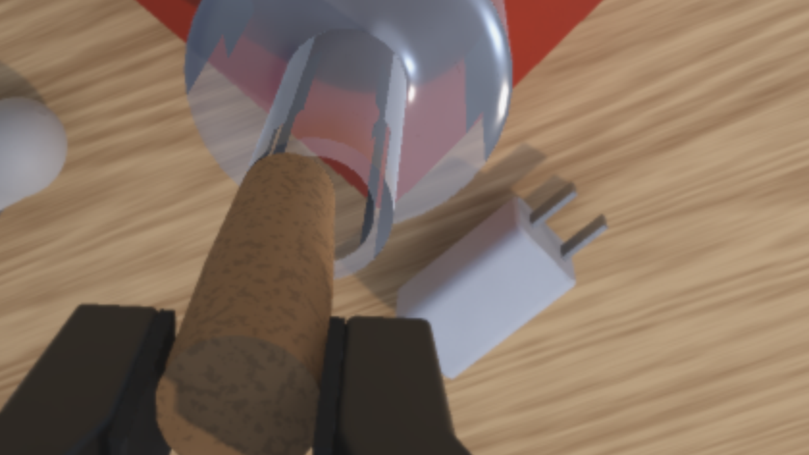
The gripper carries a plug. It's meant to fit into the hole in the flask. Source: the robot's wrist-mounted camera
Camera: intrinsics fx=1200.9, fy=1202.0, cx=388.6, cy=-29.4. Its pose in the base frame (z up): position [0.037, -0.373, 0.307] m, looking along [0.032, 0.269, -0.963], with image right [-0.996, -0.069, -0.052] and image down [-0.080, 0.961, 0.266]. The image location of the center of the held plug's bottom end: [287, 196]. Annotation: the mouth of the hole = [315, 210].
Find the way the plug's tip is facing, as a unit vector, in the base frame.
[0.03, 0.00, -1.00]

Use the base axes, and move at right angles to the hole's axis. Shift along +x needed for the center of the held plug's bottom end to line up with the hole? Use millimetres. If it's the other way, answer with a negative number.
-3.6

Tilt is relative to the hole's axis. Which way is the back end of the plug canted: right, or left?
It's canted right.

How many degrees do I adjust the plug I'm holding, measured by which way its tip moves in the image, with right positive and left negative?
1.8°

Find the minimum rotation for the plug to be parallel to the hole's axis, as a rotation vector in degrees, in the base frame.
[0, 2, 0]

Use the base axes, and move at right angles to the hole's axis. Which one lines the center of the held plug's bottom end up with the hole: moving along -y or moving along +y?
+y

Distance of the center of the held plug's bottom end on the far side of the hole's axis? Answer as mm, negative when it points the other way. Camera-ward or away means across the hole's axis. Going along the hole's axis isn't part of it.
-2.5

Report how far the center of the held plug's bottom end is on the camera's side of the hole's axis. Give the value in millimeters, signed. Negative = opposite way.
2.5

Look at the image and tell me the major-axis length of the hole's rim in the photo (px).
118 px

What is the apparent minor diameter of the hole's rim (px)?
106 px

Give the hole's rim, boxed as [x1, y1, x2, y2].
[256, 156, 374, 263]

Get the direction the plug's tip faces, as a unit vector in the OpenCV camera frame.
[0.02, -0.27, 0.96]

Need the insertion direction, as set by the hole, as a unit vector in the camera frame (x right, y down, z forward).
[0.05, -0.27, 0.96]

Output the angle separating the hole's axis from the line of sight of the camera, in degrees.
27.4 degrees

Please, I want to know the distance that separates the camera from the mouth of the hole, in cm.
16.7 cm

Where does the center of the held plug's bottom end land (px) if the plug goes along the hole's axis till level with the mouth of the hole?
[290, 186]

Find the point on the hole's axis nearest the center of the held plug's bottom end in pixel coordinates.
[312, 220]
